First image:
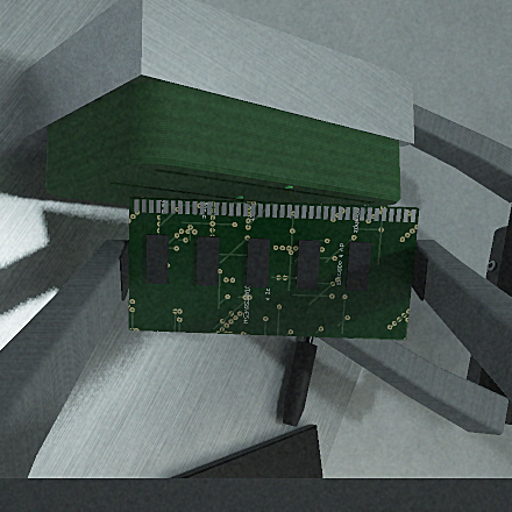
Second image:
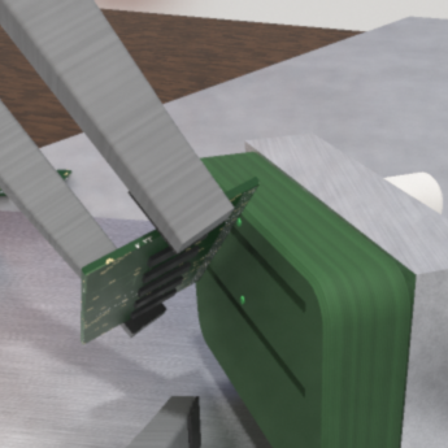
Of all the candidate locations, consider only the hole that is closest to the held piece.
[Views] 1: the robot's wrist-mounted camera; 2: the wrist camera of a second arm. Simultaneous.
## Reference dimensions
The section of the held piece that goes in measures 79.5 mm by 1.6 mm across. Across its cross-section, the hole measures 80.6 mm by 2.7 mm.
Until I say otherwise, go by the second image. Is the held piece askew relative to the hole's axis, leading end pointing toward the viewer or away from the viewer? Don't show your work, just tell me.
Away
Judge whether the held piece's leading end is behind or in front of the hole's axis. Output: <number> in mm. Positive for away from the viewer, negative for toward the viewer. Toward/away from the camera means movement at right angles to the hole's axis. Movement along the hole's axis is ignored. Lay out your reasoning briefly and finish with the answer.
The second image: leading end at [222, 238], hole at [240, 238]
The first image: leading end at [274, 202], hole at [278, 188]
Let g be the gap along the axis, d the offset away from the second image's camera, and s the offset downward in the second image
s ≈ -0.6 mm
In the second image it looks 4.3 mm out along the axis: 0.96 g + 0.29 d = 4.3
In the first image it looks -1.1 mm across the axis (right is positive): -0.94 d - 0.34 s = -1.1
Solving: g = 4.1 mm, d = 1.4 mm
So: 1.4
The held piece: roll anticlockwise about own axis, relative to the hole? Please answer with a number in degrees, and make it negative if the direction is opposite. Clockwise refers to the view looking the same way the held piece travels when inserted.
38
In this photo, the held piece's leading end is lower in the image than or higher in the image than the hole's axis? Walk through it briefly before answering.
Leading end at [222, 238], hole at [240, 238]
Gap along the axis ≈ 4.0 mm
Pushed straight in, it lands at [238, 236]
Its miss has a component of 2.6 px toward the top of the picture
Scale that way ≈ 4.17 px/mm
Offset = 2.6 / 4.17 = 0.6 mm
So: Higher
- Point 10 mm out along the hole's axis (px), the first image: [278, 224]
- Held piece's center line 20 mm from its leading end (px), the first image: [270, 272]
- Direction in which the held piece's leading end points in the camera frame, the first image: [0.04, -0.98, -0.21]
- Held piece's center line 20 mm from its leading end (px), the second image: [151, 277]
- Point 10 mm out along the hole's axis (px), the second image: [200, 244]
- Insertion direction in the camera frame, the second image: [0.92, -0.21, 0.33]
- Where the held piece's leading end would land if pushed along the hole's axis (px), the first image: [274, 188]
